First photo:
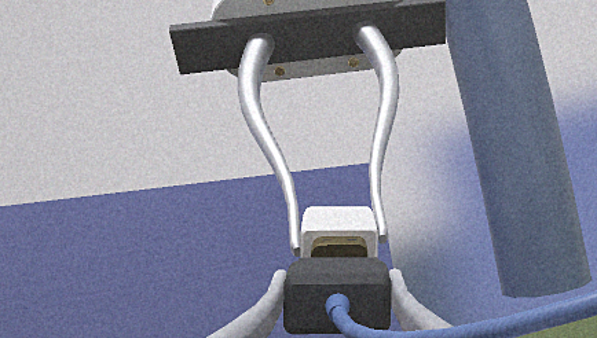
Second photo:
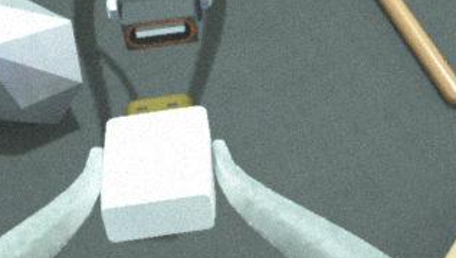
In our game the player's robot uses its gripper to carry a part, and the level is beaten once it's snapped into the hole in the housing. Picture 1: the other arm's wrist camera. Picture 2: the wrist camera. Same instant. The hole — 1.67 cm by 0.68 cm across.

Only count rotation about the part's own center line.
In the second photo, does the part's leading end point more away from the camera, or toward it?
Away

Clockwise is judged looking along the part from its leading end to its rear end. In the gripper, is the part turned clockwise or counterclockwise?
Clockwise

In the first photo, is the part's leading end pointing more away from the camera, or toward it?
Toward

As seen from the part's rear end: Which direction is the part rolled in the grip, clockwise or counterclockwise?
Counterclockwise
